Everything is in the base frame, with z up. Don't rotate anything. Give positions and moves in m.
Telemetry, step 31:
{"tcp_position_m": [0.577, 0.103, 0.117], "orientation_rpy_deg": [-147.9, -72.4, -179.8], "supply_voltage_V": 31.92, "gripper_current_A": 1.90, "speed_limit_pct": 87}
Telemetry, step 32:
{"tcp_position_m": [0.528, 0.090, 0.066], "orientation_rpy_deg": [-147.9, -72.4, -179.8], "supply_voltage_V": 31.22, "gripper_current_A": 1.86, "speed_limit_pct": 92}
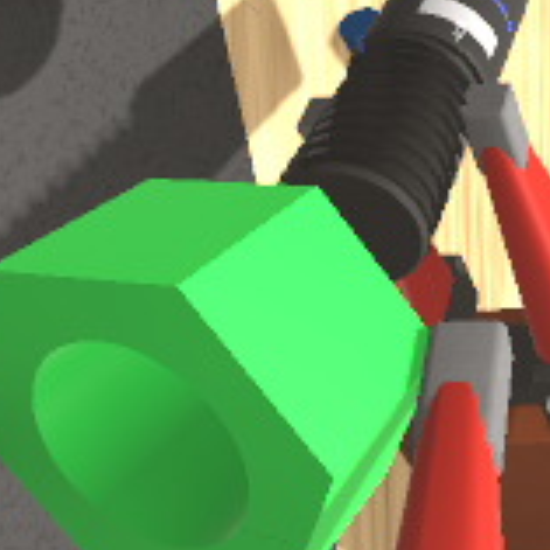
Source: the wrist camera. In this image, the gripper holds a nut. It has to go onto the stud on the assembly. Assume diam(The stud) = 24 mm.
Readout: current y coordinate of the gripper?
0.090
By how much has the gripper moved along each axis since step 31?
[-0.049, -0.013, -0.051]
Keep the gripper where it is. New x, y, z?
[0.528, 0.090, 0.066]
